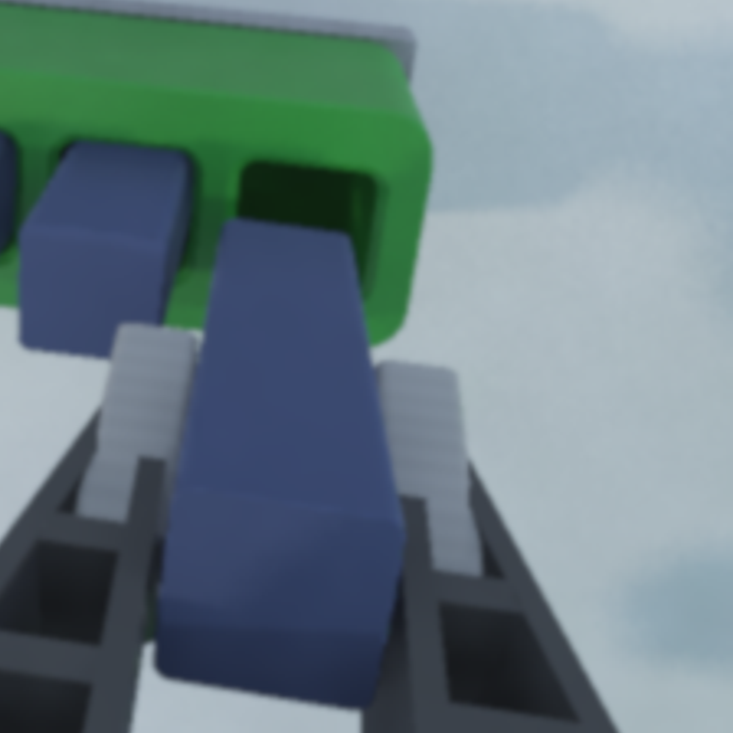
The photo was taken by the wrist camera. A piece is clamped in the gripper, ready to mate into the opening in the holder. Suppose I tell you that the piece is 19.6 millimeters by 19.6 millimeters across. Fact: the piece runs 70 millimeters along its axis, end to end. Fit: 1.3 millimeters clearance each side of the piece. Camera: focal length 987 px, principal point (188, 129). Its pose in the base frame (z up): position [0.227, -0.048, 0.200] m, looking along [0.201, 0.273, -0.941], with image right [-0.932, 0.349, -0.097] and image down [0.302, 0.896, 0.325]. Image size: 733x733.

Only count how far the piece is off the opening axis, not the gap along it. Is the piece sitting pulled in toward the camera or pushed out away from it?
Pushed out away from the camera, 5 mm.

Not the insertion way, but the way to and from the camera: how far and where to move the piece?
5 mm closer to the camera

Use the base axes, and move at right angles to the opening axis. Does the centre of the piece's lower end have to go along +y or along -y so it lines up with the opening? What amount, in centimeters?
0.3 cm -y

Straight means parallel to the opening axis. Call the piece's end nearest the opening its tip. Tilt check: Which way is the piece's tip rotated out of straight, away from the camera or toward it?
The tip is rotated 5° away from the camera.

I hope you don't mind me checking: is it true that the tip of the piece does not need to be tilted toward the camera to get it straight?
No

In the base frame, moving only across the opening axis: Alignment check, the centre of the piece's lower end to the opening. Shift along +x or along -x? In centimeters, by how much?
0.5 cm -x

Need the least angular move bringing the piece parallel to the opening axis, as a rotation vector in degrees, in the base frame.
[-5, 2, 0]

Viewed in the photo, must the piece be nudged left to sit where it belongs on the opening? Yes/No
No

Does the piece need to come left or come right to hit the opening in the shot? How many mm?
Right, 4 mm

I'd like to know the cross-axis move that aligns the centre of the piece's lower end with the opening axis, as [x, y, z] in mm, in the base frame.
[-5.0, -3.4, 0.0]
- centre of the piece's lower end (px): (278, 286)
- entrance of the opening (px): (302, 233)
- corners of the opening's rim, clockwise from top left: (240, 161), (382, 176), (362, 302), (226, 286)
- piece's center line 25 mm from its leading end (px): (277, 361)
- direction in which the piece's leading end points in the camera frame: [0.09, -0.24, 0.97]
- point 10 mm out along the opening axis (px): (303, 261)
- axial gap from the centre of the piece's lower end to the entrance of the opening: 0.9 cm
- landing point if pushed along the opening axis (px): (279, 260)
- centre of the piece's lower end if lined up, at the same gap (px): (303, 258)
